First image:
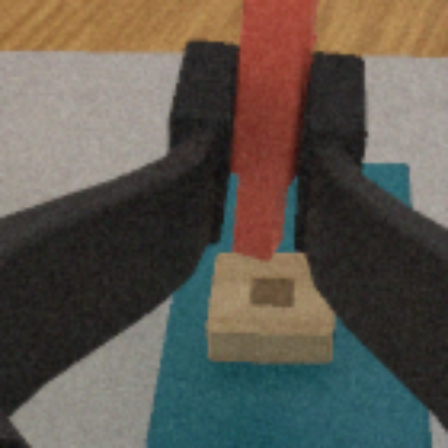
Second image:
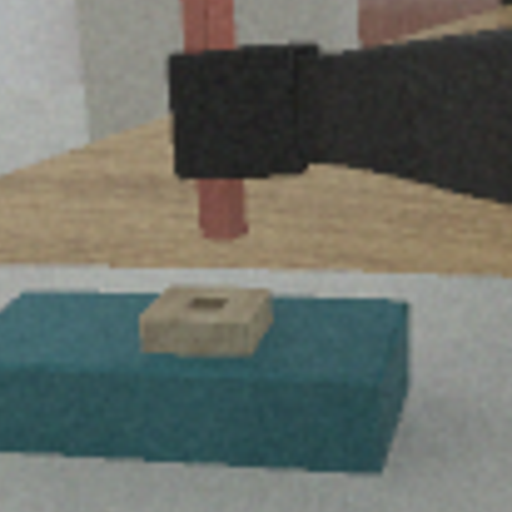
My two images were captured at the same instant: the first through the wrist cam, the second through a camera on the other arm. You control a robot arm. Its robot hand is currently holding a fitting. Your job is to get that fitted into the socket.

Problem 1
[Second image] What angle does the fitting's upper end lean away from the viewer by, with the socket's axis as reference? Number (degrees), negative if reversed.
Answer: 5.7
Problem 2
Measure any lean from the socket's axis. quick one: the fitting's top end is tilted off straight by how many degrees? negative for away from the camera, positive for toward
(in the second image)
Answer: -5.7°
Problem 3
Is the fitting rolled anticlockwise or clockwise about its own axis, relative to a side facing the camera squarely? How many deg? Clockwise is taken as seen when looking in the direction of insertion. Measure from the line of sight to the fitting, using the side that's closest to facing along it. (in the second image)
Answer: Can't tell exactly from this view: somewhere between 51.0 degrees clockwise and 16.0 degrees anticlockwise. I'd look again from closer, or from another side.
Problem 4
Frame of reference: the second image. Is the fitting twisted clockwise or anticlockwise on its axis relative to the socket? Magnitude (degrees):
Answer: Hard to tell from this view: somewhere between 41.0 degrees clockwise and 10.0 degrees clockwise. I'd look again from closer, or from another side.
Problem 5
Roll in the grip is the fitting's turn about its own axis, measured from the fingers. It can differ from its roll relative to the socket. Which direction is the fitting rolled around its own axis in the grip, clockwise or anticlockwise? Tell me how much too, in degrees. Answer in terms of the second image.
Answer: Unclear from this view: probably between 21.0 degrees clockwise and 9.0 degrees anticlockwise. A closer look or another angle would help.
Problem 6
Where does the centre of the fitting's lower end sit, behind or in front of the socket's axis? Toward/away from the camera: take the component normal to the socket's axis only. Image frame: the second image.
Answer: in front
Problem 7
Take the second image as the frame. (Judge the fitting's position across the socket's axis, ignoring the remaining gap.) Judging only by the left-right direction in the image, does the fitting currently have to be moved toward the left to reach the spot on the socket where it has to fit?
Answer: Yes
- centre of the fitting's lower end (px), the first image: (257, 246)
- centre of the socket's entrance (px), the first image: (272, 291)
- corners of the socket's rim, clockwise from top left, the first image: (252, 277), (294, 278), (292, 305), (250, 305)
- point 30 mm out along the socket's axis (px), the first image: (269, 90)
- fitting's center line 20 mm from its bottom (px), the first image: (270, 104)
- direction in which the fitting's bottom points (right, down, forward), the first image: [-0.10, 0.85, 0.52]
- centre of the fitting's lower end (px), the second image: (224, 237)
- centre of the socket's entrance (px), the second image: (206, 303)
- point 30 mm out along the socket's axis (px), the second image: (191, 93)
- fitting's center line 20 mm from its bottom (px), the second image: (214, 91)
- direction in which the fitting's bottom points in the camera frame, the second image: [0.09, 0.94, 0.34]
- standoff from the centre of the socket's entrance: 10 mm
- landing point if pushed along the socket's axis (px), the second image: (229, 307)
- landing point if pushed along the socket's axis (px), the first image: (258, 310)
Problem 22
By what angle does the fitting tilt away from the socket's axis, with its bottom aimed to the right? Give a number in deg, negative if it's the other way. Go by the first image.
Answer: -5.5
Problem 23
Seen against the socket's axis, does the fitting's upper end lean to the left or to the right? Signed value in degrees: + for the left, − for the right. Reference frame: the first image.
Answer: -5.5
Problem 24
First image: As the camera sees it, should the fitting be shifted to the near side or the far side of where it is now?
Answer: the far side
